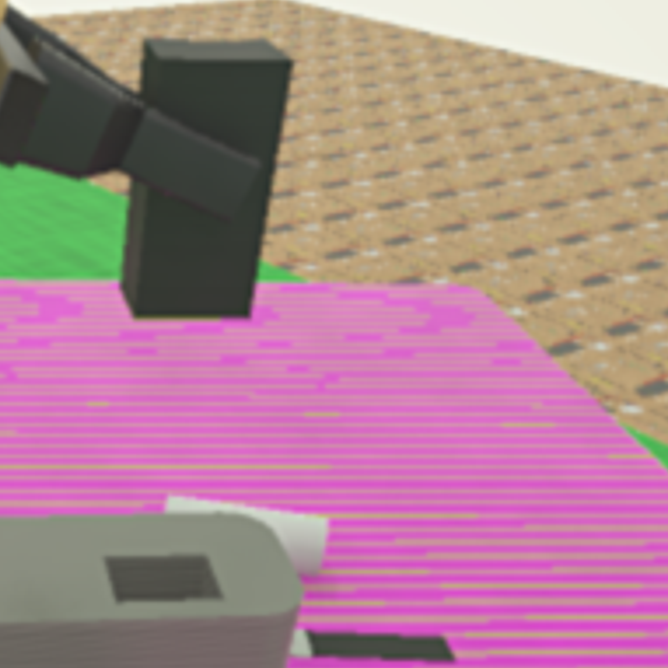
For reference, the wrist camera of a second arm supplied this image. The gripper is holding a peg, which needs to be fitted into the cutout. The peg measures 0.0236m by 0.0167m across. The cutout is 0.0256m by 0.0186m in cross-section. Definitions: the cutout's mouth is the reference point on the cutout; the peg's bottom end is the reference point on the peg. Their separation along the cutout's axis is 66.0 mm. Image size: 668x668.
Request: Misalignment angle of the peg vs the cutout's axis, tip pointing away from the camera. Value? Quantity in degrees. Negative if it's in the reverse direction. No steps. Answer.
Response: 0.0
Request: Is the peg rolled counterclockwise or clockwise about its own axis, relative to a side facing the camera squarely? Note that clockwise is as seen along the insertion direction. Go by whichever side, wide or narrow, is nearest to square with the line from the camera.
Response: counterclockwise
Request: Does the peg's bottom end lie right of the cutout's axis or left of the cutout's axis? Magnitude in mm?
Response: left, 4 mm
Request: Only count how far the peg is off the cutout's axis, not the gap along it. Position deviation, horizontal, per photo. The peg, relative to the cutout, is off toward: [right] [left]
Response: Left
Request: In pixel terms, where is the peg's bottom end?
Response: [183, 303]
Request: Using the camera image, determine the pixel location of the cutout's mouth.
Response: [162, 577]
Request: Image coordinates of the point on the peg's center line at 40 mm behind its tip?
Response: [211, 92]
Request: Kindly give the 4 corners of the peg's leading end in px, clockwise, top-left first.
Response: [119, 288], [230, 288], [250, 319], [133, 320]
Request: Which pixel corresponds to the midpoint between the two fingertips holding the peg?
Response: [225, 175]
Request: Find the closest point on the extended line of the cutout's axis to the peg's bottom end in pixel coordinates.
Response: [200, 309]
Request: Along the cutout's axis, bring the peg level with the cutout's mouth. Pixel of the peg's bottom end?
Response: [148, 571]
